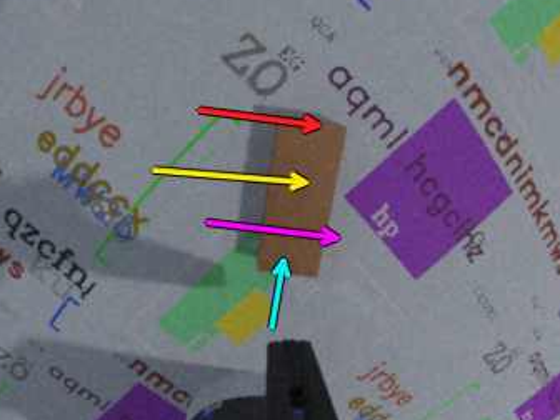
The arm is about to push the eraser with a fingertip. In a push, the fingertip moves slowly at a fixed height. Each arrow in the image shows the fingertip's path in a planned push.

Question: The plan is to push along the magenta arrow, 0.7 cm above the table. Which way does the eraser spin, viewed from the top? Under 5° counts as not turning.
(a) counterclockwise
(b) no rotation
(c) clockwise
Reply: a
